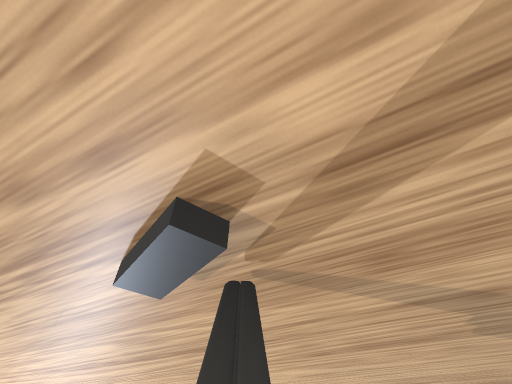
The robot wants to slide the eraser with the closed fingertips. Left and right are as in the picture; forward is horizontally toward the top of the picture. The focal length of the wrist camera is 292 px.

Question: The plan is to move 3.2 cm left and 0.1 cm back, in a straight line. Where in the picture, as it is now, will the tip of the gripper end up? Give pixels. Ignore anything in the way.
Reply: (166, 283)

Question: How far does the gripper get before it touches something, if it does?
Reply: About 2.2 cm

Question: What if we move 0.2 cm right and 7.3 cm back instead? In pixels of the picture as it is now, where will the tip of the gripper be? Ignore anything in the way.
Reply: (248, 338)
